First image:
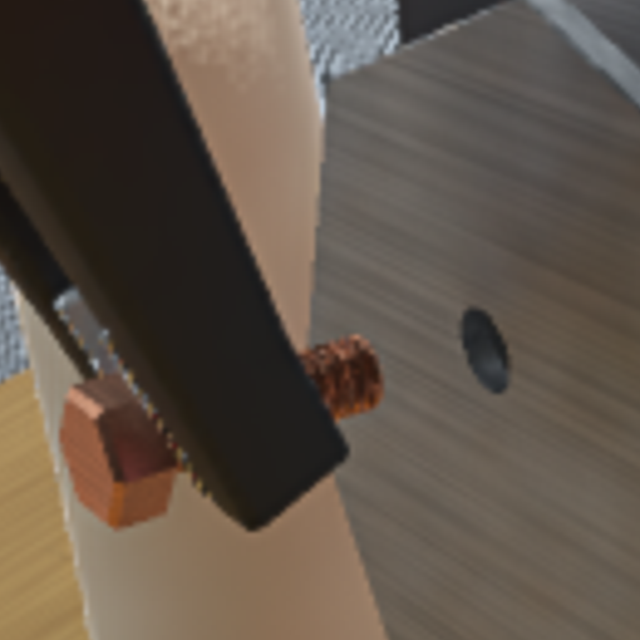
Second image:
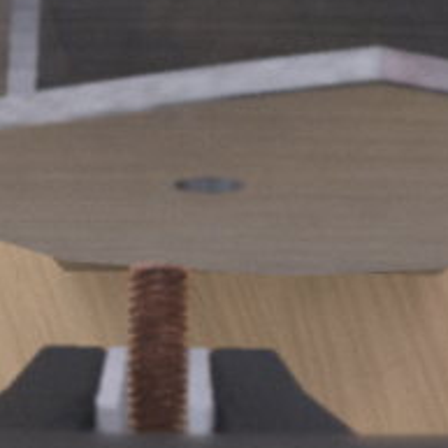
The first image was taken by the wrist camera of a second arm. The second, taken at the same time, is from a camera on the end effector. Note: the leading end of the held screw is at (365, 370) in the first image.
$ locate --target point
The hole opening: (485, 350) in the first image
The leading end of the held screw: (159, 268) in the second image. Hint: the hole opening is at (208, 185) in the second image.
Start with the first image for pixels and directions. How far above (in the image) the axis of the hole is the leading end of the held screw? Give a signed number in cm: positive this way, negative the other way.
0.24
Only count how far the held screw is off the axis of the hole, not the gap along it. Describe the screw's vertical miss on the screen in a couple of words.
Too far up
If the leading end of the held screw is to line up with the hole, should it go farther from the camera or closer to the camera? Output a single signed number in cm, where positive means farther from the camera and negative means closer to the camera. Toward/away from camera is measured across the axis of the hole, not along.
-0.55
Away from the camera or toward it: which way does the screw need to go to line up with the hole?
toward
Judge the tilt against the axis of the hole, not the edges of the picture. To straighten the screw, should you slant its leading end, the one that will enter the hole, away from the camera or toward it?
toward
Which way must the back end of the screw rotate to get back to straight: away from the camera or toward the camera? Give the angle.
Away from the camera, 2°
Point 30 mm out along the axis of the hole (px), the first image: (221, 453)
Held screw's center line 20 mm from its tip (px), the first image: (186, 428)
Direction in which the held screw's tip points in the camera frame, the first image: [0.79, -0.20, 0.58]
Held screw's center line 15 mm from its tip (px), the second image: (157, 388)
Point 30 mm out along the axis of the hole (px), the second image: (206, 424)
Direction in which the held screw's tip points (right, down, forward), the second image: [0.02, -0.98, 0.18]
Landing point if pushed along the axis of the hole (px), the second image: (160, 185)
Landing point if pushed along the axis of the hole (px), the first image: (454, 337)
